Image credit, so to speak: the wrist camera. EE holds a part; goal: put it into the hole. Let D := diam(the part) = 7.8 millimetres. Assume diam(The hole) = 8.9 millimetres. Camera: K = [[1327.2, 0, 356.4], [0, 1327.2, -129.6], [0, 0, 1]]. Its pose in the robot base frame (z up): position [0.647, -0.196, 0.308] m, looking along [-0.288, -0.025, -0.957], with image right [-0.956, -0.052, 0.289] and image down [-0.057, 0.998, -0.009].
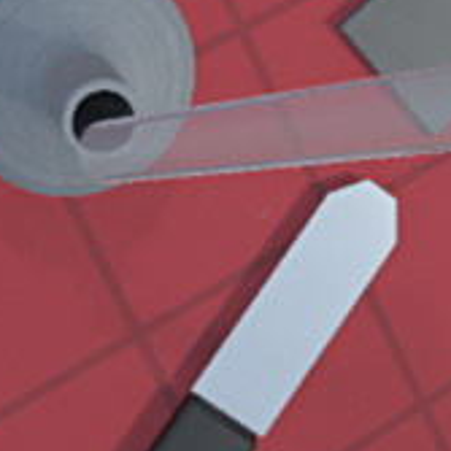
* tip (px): (105, 152)
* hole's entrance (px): (103, 121)
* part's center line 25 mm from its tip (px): (220, 137)
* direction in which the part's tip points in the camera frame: [-0.65, 0.22, 0.72]
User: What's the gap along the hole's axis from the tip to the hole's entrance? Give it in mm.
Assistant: Unclear when looking along the axis: about 8 to 28 mm. A side view would help.
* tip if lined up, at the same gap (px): (118, 146)
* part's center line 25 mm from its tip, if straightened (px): (130, 197)
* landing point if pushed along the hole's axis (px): (91, 126)
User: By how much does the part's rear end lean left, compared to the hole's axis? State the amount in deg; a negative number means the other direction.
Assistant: -25
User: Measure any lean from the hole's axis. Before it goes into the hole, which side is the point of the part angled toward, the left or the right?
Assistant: It's angled toward the left.
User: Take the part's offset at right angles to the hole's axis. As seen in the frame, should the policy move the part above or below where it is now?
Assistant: Above
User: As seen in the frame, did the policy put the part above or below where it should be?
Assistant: Below
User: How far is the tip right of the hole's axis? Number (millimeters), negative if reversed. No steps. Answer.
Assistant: -2
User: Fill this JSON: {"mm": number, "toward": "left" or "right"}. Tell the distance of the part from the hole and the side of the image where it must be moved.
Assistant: {"mm": 2, "toward": "right"}
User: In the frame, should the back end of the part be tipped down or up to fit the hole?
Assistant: down
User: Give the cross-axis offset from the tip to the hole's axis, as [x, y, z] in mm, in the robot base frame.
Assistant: [-1.6, -0.8, 0.0]
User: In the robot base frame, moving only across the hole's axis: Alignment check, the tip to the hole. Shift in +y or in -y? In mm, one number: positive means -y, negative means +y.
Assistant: +1
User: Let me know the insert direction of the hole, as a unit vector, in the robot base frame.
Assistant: [0.00, 0.00, -1.00]
